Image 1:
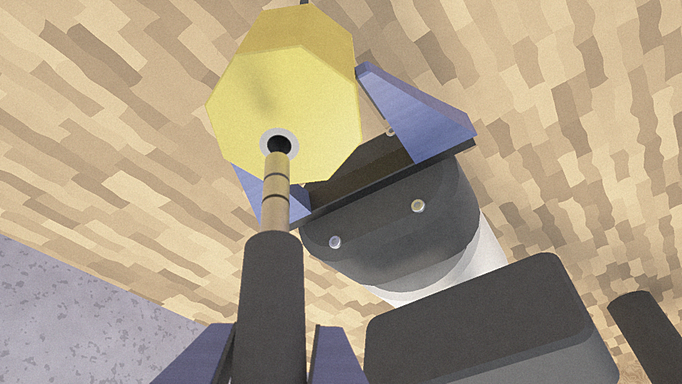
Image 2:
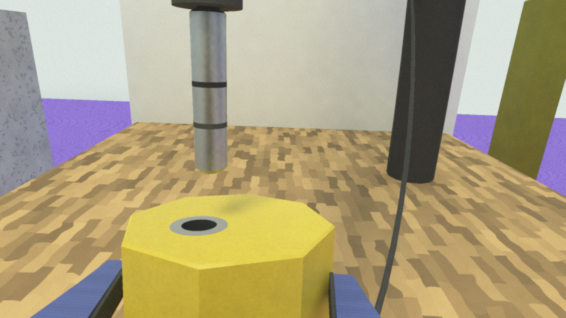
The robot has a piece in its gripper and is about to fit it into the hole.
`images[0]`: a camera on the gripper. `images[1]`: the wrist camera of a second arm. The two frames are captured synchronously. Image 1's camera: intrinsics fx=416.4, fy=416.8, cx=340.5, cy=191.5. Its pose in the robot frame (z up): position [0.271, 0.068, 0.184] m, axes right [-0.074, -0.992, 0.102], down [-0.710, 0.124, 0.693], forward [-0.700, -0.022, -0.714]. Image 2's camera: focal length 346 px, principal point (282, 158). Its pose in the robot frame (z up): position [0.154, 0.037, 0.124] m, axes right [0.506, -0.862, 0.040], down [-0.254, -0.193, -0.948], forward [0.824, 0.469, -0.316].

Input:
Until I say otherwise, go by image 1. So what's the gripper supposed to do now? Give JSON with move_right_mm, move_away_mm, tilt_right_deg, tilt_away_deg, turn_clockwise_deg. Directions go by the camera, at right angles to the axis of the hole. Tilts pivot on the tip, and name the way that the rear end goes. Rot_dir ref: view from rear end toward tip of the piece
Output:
{"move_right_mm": -0.3, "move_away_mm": 2.5, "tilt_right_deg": -7, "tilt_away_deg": -5, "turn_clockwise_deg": 0}
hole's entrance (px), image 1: (279, 145)
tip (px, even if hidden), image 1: (277, 159)
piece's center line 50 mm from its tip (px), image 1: (270, 340)
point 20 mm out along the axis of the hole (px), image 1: (269, 186)
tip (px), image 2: (211, 170)
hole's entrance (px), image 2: (199, 225)
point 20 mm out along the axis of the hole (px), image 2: (198, 125)
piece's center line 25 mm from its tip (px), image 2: (208, 37)
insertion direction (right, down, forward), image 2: [-0.03, 0.99, 0.15]
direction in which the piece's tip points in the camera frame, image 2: [-0.04, 0.96, 0.29]
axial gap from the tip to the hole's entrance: 11.1 mm
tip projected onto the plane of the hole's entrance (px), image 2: (211, 223)
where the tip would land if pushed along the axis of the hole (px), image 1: (282, 138)
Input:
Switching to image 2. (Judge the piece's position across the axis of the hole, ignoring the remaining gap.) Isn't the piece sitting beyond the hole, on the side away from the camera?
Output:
Yes
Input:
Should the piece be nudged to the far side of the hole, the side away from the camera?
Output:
No
